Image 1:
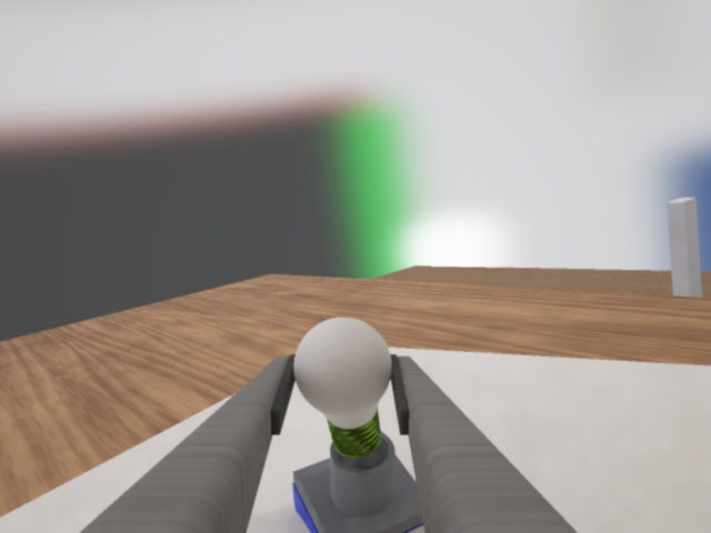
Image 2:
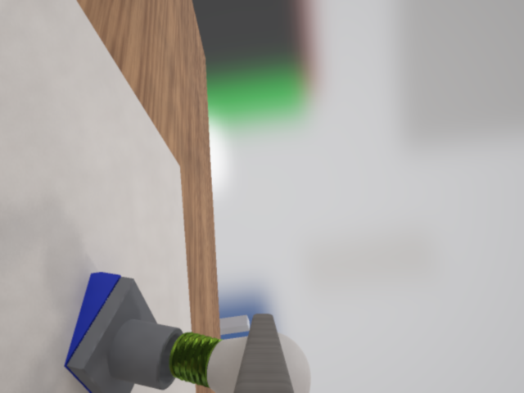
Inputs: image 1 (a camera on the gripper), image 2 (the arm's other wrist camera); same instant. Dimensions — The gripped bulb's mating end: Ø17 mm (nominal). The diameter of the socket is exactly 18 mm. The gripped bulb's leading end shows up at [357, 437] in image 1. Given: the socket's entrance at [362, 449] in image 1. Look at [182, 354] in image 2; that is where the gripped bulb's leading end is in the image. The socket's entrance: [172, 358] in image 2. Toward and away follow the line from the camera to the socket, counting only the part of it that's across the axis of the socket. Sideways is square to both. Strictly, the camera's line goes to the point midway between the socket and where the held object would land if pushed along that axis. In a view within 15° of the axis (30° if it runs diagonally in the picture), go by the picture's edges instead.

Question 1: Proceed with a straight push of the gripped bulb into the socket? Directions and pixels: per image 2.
No. Swing the gripped bulb's rear end 2 degrees toward the top of the picture and 13 degrees away from the viewer, pivoting on its leading end. Move the gripped bulb 2 mm toward the bottom of the picture. Then slide it straight in.
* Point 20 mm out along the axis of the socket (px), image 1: [362, 402]
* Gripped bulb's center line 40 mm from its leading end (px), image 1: [340, 355]
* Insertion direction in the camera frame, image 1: [0.00, 0.90, 0.44]
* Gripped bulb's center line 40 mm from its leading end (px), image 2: [280, 379]
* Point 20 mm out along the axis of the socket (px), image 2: [222, 369]
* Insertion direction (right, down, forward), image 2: [-0.96, -0.09, 0.25]
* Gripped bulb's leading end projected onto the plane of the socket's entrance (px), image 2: [173, 352]
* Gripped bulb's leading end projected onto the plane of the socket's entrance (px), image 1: [357, 446]
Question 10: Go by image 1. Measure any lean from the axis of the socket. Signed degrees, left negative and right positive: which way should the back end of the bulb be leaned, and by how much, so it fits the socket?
+7°
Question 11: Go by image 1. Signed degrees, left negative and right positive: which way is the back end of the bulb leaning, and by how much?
-7°
